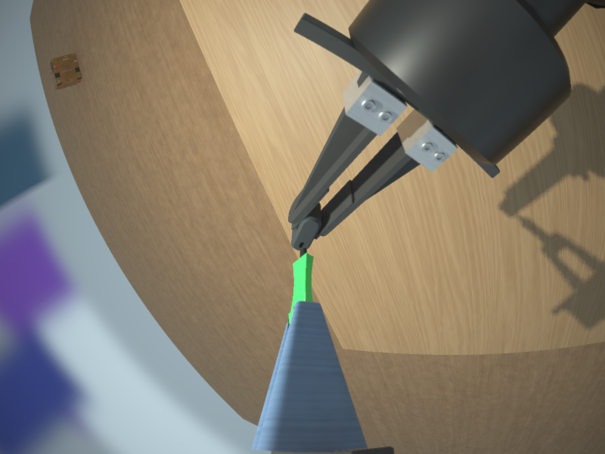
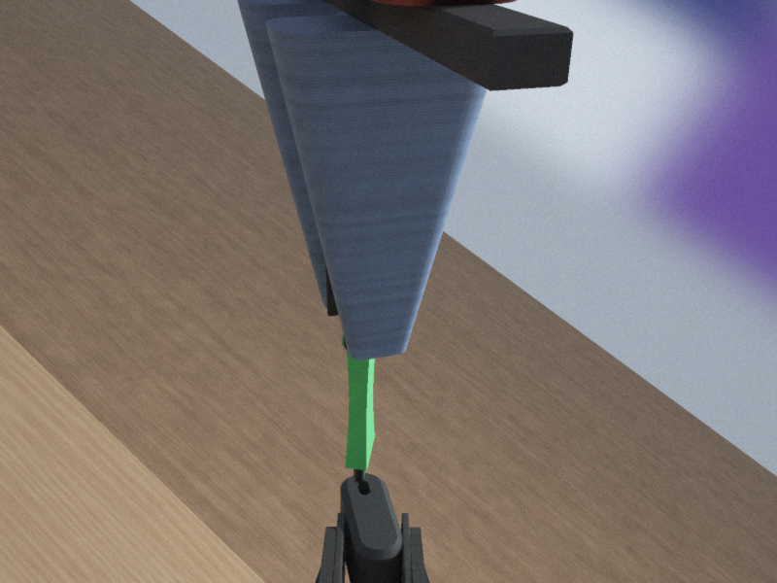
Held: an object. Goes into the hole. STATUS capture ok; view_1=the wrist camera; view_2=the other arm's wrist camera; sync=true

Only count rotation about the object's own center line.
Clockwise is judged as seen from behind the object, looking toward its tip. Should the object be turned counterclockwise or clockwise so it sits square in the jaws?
Counterclockwise
